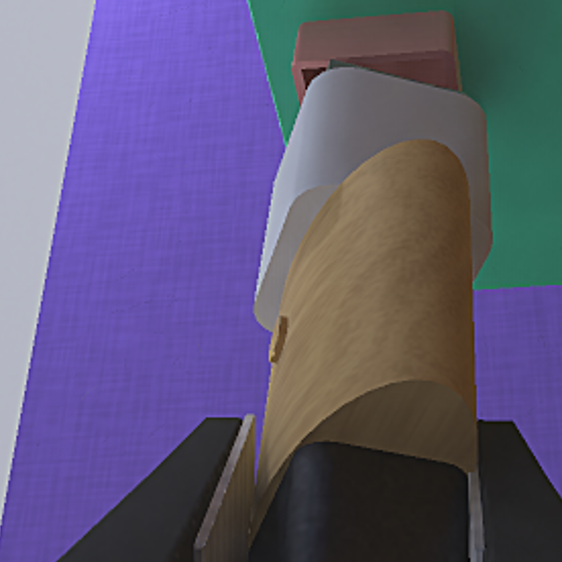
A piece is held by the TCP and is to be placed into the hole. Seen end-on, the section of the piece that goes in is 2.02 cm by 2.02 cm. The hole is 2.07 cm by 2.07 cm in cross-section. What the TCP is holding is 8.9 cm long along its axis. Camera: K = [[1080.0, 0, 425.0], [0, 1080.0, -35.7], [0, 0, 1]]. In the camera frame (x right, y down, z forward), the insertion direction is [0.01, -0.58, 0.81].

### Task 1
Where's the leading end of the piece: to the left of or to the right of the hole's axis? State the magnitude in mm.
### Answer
left, 0.3 mm
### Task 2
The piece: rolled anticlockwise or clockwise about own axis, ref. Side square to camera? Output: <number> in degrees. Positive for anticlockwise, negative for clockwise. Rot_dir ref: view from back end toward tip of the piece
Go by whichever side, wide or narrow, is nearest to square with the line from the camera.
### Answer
-14
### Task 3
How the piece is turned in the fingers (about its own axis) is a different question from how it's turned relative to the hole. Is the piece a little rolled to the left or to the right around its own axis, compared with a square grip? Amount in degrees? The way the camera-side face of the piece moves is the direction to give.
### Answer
right, 18°
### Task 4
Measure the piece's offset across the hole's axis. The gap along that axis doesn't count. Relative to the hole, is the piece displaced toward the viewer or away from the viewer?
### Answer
Toward the viewer
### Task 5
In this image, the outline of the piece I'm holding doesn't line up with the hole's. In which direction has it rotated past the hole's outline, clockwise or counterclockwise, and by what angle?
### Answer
Clockwise, 25°.
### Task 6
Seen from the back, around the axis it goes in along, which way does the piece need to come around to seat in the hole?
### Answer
Counterclockwise
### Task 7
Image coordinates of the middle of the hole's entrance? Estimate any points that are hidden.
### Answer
(381, 115)
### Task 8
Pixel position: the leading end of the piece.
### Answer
(379, 122)
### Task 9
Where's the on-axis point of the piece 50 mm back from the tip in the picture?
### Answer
(358, 448)
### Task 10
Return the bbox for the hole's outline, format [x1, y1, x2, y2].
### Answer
[301, 57, 457, 169]
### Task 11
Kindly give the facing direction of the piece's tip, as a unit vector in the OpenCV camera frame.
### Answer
[0.01, -0.58, 0.81]
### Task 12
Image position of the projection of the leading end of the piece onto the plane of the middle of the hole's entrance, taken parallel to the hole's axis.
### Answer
(380, 106)
